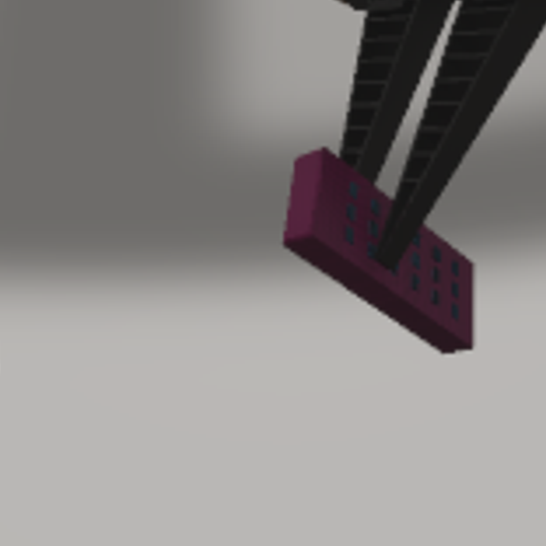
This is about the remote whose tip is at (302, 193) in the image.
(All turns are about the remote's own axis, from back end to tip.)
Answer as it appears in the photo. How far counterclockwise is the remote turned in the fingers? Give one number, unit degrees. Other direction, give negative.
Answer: 19
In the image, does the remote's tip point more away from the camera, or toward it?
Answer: Toward
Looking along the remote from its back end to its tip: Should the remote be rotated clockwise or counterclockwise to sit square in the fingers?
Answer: Counterclockwise
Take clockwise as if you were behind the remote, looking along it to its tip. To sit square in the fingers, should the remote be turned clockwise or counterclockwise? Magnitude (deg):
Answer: Counterclockwise, 19°
